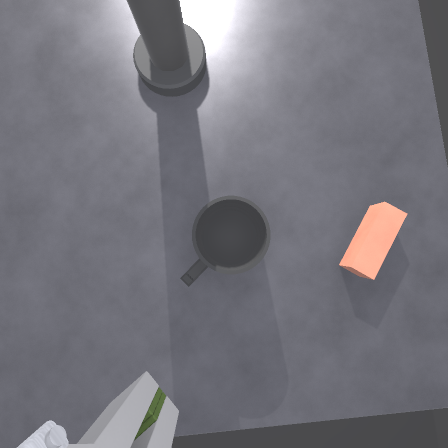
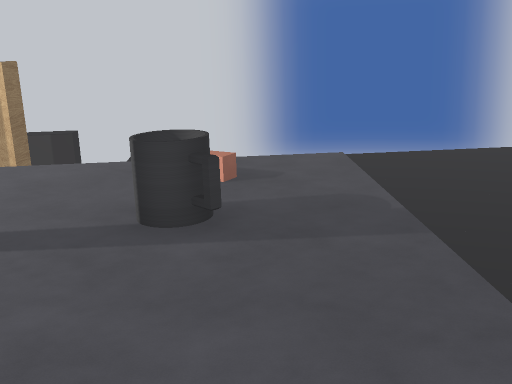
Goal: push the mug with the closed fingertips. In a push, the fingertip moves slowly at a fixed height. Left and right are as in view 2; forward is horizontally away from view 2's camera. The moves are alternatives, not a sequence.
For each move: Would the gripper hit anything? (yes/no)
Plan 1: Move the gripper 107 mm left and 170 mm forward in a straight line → no
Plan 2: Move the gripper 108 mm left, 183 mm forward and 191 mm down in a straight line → no
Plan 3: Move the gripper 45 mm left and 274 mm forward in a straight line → no
